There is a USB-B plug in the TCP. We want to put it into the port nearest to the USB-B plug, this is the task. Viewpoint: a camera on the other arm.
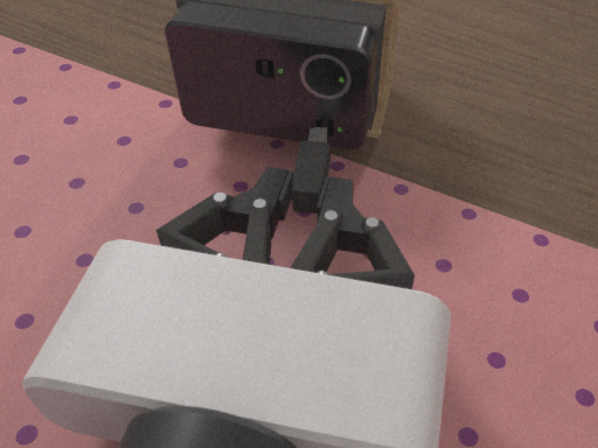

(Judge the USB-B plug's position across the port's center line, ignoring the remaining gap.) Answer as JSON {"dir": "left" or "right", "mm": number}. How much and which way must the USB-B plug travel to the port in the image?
{"dir": "right", "mm": 1.4}
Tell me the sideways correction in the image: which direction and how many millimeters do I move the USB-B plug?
Right, 1.4 mm
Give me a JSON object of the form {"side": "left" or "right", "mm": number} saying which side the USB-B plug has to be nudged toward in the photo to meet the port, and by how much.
{"side": "right", "mm": 1.4}
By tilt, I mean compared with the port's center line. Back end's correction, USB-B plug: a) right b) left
b
